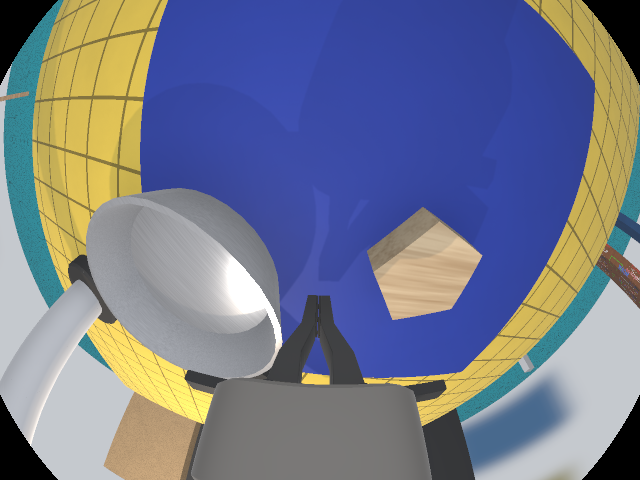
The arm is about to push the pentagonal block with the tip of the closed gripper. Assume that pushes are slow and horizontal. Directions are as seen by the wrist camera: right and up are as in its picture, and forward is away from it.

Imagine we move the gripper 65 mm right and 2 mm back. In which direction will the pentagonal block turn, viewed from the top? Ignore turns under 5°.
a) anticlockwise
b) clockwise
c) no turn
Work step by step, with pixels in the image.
The push goes from [318, 305] to [417, 301].
In the image, it goes mostly right.
The center of mass is at [424, 269]. Projected to the push's height, it's at [427, 274].
The push's line passes below the center of mass.
Pushing right, below the center of mass, turns it counterclockwise.
Answer: a
